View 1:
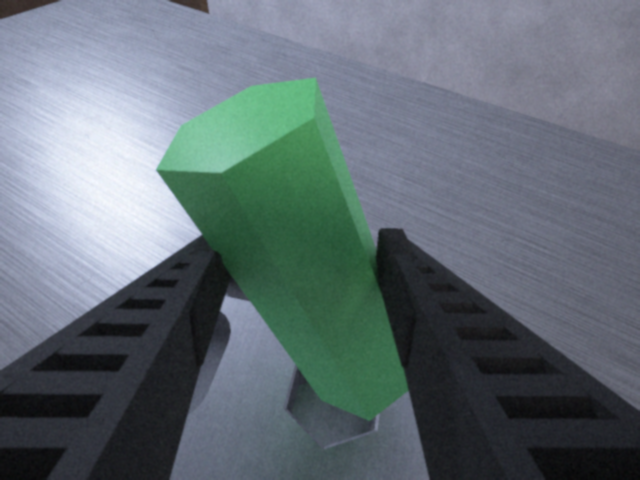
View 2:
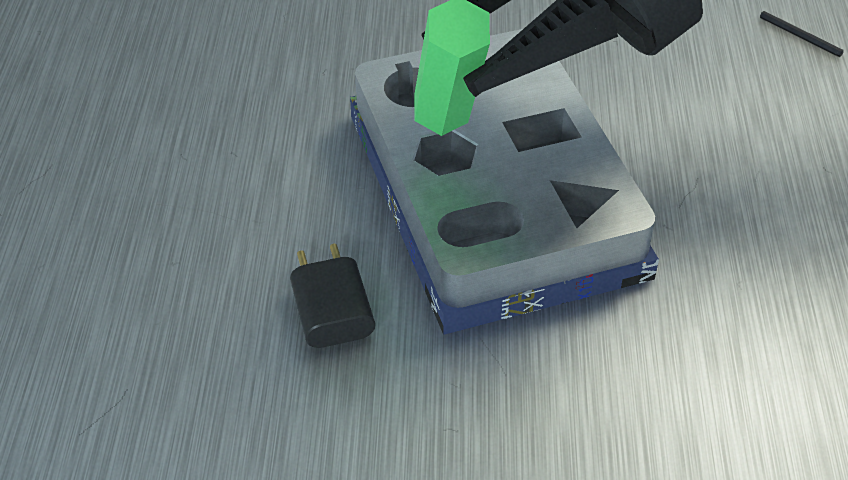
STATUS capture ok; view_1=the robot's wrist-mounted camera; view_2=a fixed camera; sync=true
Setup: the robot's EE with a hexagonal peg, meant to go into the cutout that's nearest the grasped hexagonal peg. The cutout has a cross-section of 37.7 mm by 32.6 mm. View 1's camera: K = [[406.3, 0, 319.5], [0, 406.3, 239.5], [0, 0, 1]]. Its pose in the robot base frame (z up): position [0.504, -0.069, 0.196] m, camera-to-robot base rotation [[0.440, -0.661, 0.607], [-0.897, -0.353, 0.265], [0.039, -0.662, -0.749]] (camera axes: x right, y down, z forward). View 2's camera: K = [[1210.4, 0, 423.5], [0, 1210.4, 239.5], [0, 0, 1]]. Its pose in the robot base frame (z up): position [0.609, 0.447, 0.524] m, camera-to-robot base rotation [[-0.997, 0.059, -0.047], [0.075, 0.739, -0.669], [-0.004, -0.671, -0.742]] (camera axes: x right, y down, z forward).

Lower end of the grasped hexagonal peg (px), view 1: (365, 367)
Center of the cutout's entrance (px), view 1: (334, 392)
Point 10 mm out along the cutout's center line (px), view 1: (336, 381)
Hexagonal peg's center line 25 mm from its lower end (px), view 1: (342, 322)
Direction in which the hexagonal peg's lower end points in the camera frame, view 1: [0.33, 0.70, 0.63]
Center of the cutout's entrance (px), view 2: (445, 151)
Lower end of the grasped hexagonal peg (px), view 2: (441, 107)
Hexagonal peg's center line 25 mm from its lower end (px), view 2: (445, 87)
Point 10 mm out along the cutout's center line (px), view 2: (445, 138)
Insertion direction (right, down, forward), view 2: [0.00, 0.67, 0.74]
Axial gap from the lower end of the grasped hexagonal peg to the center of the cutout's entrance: 26 mm
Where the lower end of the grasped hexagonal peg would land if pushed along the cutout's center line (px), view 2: (441, 142)
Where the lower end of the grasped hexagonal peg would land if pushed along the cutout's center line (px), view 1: (356, 397)

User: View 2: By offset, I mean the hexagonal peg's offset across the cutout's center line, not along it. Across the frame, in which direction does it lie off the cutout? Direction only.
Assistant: left

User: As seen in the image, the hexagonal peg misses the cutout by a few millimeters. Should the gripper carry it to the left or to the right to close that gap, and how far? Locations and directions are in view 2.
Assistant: To the right, 3 mm

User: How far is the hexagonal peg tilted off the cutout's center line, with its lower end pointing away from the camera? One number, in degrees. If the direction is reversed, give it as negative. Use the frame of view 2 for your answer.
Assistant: 22.0

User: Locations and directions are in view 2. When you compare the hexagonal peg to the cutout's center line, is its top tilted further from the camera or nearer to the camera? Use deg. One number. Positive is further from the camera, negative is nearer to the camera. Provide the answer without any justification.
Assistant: -22.0

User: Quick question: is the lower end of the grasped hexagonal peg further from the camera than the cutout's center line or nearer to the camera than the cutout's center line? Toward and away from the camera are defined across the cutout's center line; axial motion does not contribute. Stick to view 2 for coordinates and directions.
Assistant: Further

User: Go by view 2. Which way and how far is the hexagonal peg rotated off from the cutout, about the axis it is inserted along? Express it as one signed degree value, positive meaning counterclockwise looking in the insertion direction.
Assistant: +13.0°

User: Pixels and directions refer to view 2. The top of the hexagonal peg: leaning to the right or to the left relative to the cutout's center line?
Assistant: Right

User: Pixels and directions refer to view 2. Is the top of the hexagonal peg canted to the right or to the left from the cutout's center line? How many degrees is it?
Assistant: 5.5° right

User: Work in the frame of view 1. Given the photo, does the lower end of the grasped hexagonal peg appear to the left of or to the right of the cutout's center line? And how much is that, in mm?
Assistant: 8 mm right

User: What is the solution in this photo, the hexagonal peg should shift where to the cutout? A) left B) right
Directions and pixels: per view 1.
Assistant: A
